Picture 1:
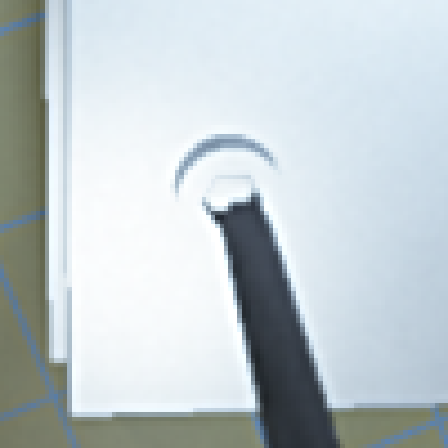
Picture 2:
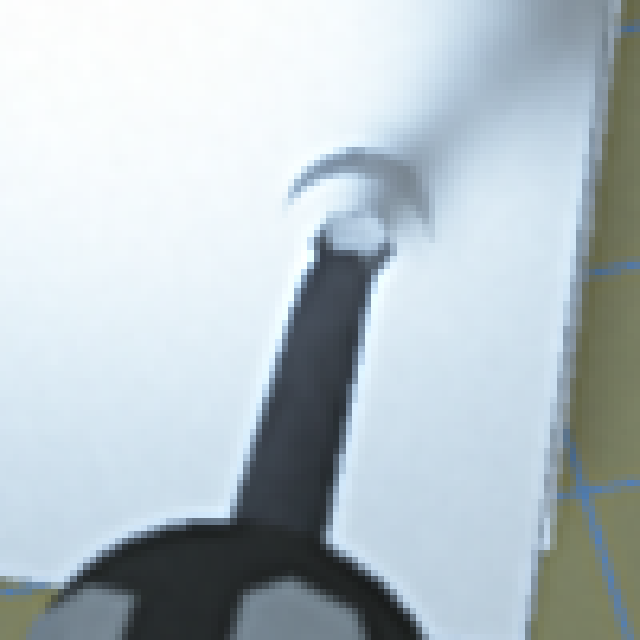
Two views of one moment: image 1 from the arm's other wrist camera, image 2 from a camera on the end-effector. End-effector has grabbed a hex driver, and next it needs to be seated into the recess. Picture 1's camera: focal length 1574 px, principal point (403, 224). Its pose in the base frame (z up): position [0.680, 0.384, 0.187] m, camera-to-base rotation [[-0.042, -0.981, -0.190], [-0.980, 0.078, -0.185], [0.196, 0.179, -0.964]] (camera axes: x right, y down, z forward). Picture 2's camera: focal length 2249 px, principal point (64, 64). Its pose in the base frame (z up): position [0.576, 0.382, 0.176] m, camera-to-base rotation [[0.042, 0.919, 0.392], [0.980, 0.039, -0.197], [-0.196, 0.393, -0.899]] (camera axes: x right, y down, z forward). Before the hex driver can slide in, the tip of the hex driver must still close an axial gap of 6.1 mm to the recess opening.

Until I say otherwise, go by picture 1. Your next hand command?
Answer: Tilt the hex driver's rear end 4.1 degrees nearer to the camera, pivoting on its tip. Turn it 3.1 degrees clockwise, as seen from its rear end. Shift the hex driver 0.06 cm to the left. Then guide it straight in.
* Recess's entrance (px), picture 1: (232, 202)
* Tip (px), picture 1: (244, 220)
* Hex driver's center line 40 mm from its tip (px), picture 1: (296, 419)
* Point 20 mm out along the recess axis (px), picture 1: (253, 266)
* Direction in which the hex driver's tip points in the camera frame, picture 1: [-0.19, -0.37, 0.91]
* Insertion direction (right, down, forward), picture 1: [-0.19, -0.30, 0.94]
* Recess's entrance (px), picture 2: (351, 248)
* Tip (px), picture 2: (337, 278)
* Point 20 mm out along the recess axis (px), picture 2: (329, 360)
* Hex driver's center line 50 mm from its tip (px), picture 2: (264, 588)
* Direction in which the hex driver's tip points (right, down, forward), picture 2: [0.19, -0.21, 0.96]
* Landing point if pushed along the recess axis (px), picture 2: (343, 247)
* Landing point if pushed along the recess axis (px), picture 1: (238, 202)
